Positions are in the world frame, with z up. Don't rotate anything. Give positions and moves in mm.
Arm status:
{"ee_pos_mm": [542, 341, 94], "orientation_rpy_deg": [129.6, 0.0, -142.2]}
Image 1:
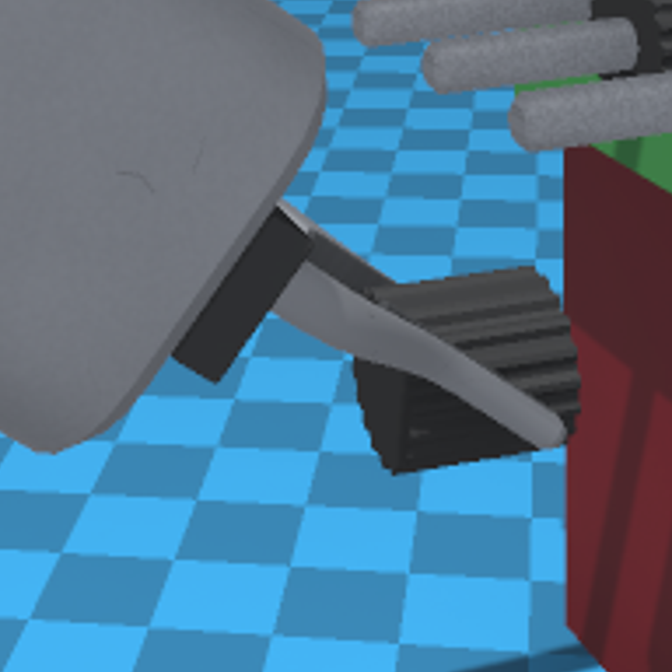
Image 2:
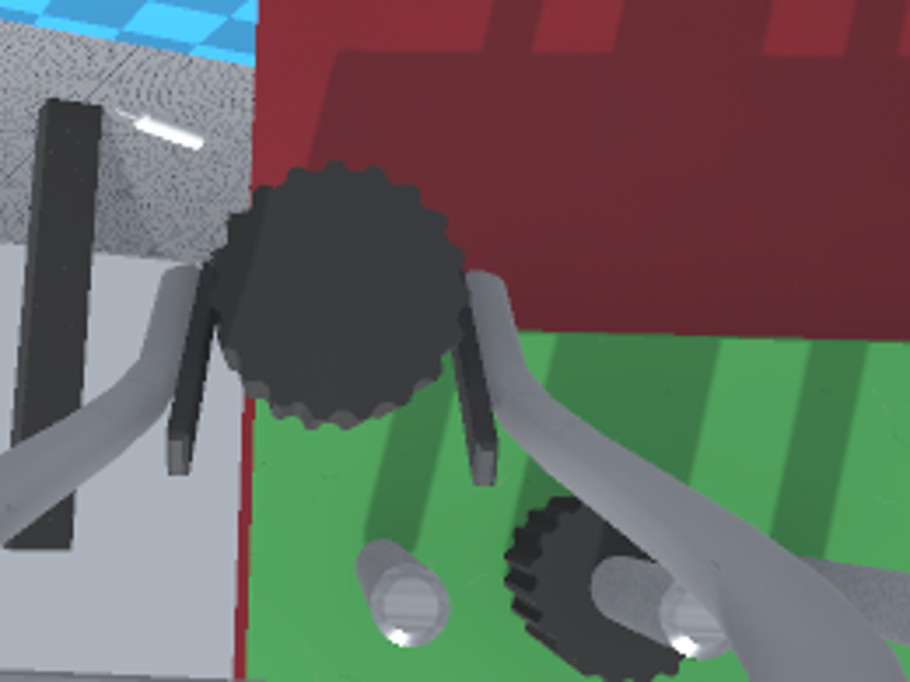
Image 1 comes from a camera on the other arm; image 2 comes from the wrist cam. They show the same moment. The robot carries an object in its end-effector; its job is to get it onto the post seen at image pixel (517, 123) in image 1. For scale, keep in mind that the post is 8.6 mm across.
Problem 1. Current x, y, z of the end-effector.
[542, 341, 94]
